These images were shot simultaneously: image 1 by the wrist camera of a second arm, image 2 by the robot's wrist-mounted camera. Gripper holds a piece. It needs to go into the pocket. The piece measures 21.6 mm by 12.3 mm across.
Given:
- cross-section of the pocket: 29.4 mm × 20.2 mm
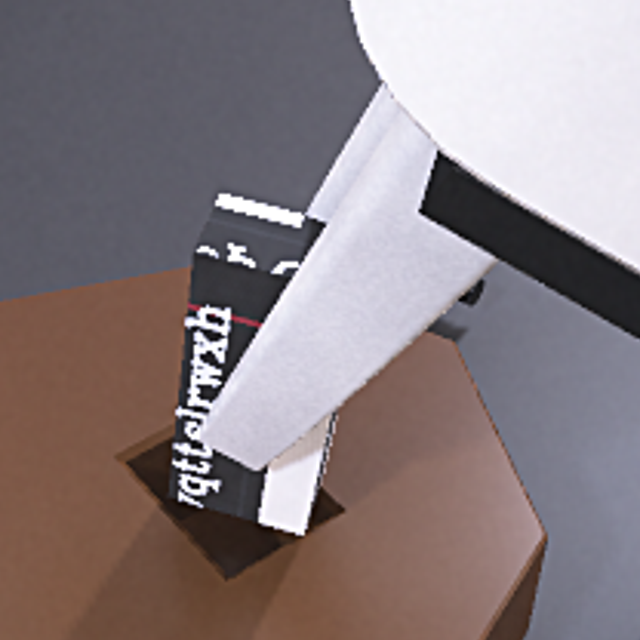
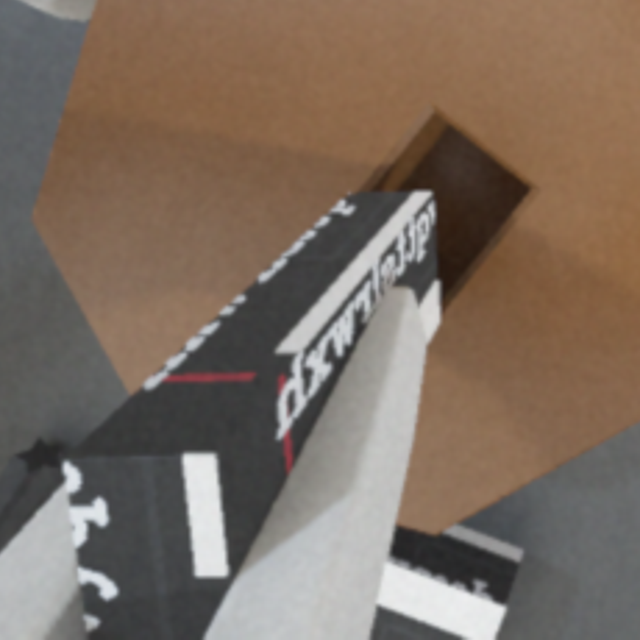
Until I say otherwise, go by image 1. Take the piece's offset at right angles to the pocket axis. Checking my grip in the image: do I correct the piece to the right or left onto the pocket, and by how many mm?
Left, 2.9 mm

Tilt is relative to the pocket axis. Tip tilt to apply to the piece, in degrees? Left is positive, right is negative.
-8°

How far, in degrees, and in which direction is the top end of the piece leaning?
8° to the right

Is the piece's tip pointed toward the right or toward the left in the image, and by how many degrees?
Toward the left, 8°

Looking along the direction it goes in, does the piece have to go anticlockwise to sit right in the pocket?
No

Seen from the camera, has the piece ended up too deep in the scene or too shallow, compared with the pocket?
Too shallow

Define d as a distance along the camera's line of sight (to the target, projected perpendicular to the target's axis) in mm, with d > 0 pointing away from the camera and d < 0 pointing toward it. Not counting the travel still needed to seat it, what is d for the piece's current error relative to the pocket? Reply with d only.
-3.9
